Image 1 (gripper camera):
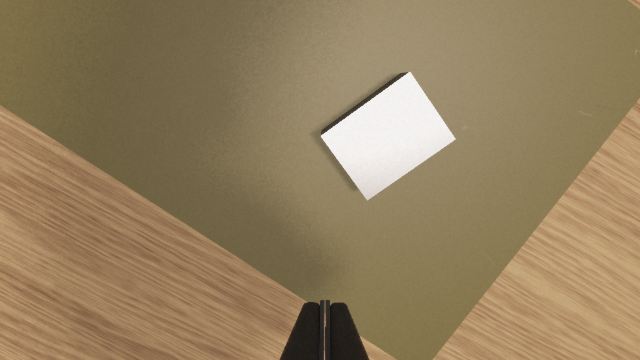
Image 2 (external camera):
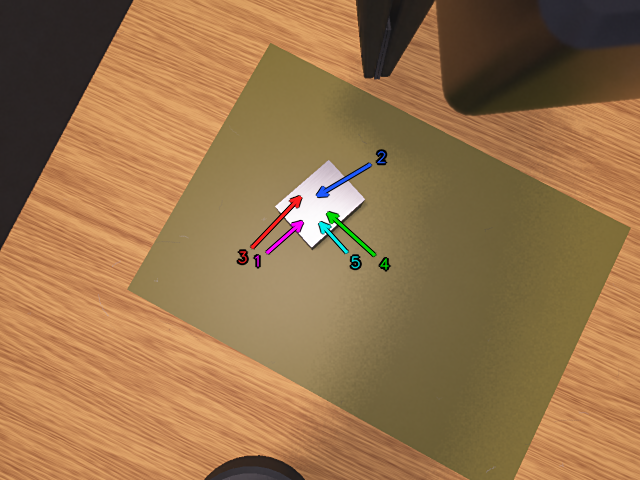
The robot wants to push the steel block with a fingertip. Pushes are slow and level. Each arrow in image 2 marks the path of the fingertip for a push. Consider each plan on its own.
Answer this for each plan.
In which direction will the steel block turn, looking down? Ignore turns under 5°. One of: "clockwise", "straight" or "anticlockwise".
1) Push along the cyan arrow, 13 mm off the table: clockwise
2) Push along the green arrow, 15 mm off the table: straight
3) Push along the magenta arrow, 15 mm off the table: straight
